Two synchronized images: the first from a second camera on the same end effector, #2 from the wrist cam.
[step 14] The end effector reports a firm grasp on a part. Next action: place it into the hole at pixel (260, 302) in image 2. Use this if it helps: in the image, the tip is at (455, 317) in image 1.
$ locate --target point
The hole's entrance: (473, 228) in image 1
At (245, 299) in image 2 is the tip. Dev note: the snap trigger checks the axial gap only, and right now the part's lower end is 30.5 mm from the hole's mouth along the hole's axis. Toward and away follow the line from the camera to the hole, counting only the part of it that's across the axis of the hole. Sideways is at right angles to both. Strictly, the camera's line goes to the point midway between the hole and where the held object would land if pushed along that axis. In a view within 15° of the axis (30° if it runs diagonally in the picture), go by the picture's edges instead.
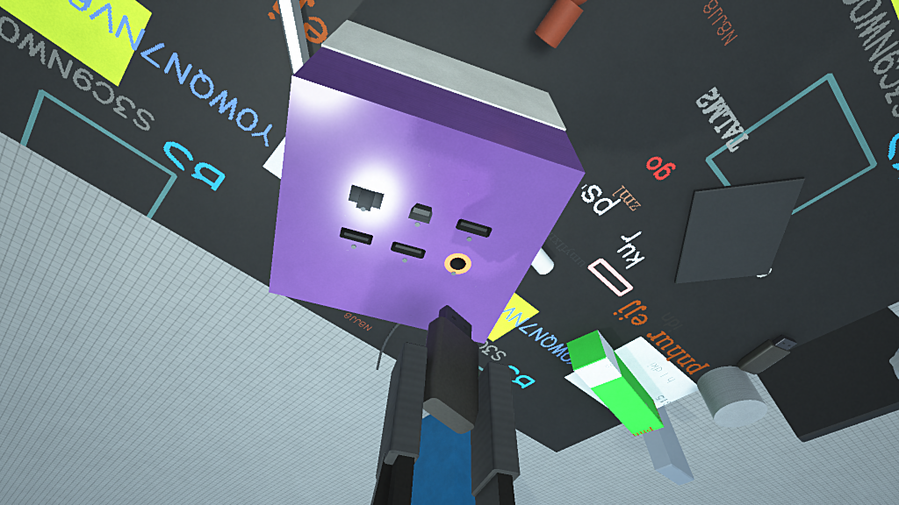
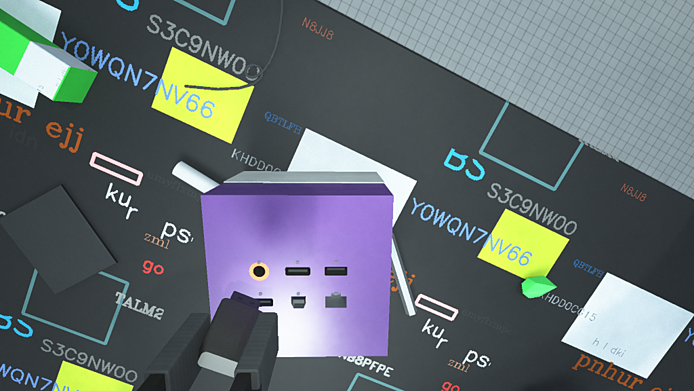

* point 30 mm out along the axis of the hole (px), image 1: (476, 279)
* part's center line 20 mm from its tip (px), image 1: (452, 360)
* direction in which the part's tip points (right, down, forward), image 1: [0.07, -0.55, 0.83]
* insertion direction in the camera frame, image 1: [0.02, -0.62, 0.79]
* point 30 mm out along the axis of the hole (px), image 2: (246, 335)
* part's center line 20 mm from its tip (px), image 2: (236, 327)
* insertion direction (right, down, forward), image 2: [-0.03, -0.21, 0.98]
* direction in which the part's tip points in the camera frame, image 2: [-0.10, -0.27, 0.96]
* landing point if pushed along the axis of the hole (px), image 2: (260, 271)
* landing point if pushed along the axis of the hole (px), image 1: (456, 263)
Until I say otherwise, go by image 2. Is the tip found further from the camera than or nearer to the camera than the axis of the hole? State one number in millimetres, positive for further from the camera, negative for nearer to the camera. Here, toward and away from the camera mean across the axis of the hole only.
-18
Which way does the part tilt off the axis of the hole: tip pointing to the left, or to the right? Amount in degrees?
5 degrees left
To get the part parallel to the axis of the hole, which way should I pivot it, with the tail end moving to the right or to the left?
left
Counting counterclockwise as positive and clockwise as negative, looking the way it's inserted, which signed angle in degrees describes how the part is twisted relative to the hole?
-28°
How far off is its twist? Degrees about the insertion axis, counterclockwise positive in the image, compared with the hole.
-28
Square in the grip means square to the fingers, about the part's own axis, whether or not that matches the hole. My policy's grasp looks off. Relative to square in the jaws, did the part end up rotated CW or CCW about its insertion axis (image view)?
CW
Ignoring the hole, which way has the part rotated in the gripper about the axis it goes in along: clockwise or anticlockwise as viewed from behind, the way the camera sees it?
clockwise
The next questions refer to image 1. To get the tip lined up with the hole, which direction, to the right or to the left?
right
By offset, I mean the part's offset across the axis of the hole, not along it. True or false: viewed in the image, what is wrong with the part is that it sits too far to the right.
False
